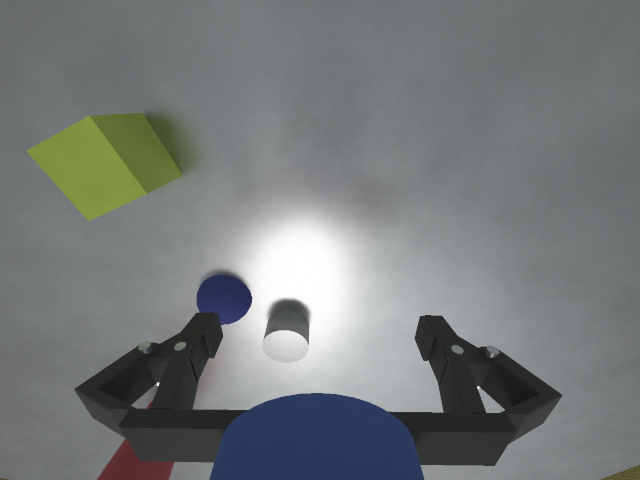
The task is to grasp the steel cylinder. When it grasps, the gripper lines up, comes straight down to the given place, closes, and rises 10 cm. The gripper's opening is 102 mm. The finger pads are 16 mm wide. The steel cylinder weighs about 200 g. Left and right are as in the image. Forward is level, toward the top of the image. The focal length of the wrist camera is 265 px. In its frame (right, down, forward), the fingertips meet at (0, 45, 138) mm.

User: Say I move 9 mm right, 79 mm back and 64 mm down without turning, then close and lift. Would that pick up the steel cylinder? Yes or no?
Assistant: No
